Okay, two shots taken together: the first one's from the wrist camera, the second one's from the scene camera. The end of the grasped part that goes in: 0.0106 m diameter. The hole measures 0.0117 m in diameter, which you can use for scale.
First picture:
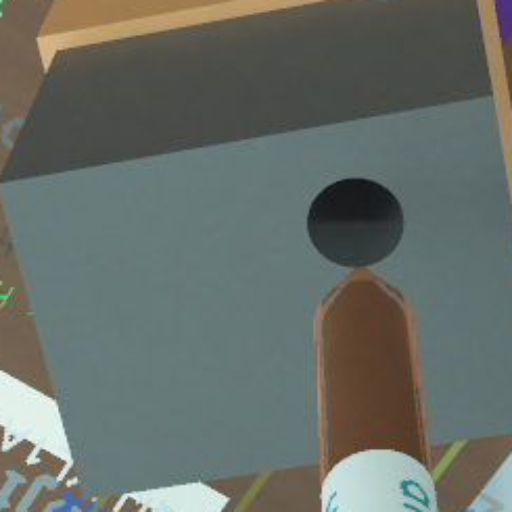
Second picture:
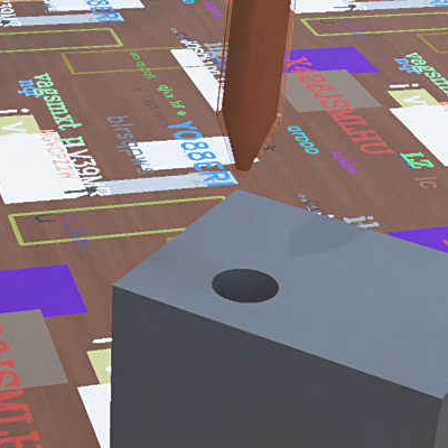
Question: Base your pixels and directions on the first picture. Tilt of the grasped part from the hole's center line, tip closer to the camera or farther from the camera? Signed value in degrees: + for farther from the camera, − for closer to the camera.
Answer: -7
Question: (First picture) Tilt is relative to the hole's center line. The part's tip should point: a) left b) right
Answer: b
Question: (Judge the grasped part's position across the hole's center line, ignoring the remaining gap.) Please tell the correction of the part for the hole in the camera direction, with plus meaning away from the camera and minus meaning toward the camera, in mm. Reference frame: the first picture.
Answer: +2 mm
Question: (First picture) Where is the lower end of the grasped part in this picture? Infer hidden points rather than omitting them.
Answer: (360, 277)
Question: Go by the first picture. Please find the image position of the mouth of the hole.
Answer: (355, 223)
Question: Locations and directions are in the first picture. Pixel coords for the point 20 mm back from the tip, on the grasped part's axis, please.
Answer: (368, 375)
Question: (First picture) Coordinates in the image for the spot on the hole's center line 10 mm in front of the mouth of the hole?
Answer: (355, 255)
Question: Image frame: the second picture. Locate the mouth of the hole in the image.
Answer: (245, 285)
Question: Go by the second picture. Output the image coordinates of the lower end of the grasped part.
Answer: (242, 173)
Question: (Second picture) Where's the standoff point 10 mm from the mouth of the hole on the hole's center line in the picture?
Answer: (249, 234)
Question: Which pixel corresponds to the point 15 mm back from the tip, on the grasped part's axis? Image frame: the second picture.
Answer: (252, 84)
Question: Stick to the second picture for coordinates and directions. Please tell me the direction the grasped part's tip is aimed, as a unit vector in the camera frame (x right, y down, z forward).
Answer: [-0.11, 0.90, 0.43]
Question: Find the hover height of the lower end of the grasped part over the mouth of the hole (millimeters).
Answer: 22
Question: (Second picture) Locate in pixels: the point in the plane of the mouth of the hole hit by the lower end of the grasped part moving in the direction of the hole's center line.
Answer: (233, 289)
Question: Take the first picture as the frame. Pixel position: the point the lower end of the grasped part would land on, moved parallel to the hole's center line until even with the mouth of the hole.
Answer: (360, 204)
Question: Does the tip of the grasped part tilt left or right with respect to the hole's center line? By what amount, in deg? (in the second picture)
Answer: 2° left
